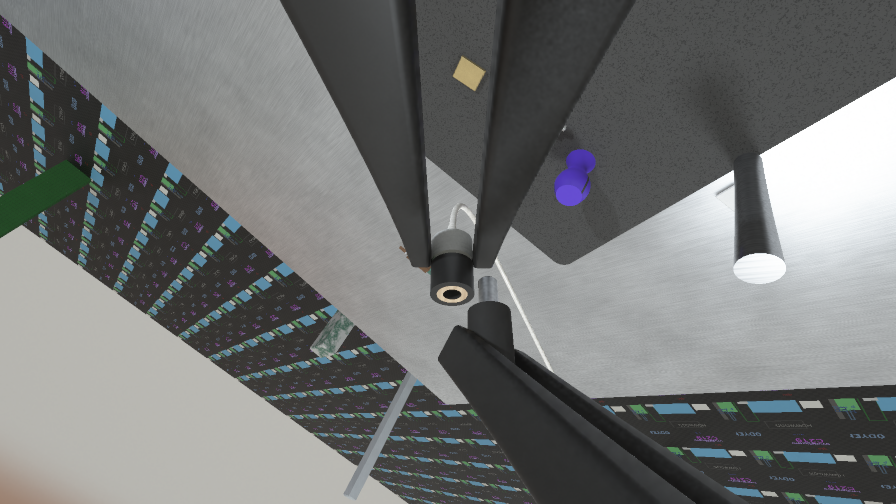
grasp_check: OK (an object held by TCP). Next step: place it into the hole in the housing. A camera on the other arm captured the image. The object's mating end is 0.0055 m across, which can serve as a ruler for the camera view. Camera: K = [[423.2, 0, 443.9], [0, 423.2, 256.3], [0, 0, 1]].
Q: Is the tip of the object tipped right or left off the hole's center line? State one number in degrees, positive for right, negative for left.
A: 1

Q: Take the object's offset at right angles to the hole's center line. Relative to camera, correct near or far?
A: Far

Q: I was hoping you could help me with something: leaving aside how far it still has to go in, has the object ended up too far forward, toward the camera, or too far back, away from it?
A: forward
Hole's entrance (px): (452, 294)
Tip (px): (487, 279)
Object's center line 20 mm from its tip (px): (490, 342)
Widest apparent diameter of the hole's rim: 19 px
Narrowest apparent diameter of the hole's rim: 10 px
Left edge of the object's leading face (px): (480, 279)
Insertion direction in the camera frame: [0.01, -0.79, 0.61]
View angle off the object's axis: 55°
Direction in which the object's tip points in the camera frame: [0.02, -0.79, 0.62]
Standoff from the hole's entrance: 6.5 mm
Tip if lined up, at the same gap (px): (452, 311)
